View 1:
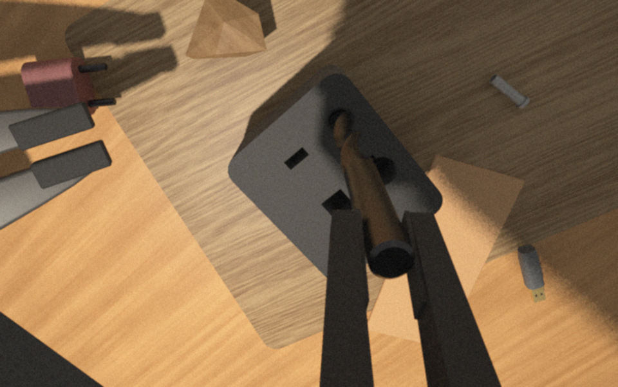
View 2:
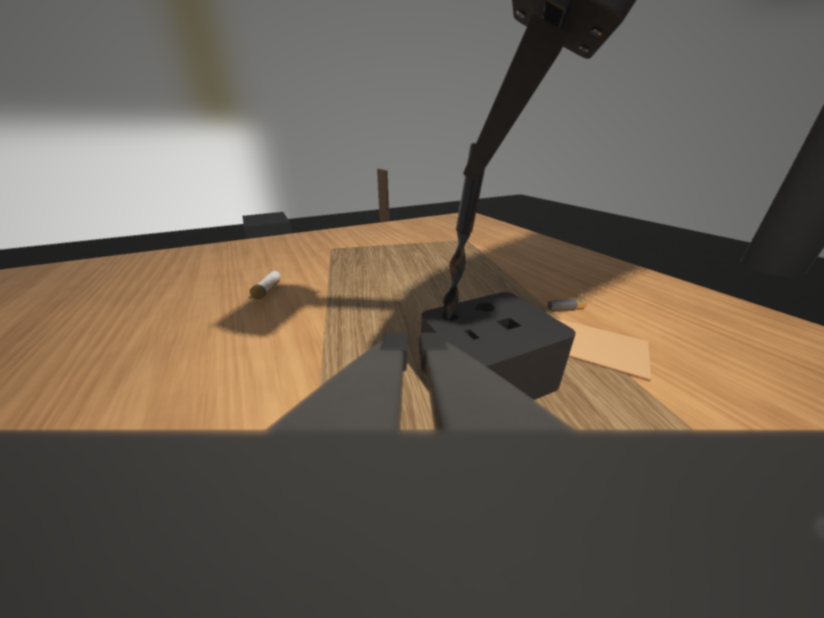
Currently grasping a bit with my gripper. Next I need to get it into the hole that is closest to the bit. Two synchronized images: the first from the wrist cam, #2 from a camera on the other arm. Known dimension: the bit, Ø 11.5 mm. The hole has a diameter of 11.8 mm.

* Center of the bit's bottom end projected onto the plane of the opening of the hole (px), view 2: [447, 315]
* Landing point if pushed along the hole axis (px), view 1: [340, 117]
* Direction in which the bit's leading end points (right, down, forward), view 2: [-0.10, 0.87, 0.48]
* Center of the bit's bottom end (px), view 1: [340, 117]

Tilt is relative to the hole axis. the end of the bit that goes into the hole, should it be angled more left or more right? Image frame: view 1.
right
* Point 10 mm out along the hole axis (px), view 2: [451, 304]

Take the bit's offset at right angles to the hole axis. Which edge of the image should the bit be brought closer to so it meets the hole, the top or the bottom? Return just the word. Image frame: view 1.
bottom

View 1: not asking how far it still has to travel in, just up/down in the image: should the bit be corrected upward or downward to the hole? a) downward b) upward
a
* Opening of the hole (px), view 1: [340, 121]
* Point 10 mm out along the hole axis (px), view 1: [341, 126]
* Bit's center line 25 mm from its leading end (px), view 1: [346, 134]

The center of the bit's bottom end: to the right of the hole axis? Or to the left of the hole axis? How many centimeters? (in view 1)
0.00 cm

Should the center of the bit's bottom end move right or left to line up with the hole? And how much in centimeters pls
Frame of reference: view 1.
0.00 cm
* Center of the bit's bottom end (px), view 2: [447, 315]

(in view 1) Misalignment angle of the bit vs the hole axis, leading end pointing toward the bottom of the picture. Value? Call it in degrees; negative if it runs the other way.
-6
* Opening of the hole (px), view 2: [450, 315]
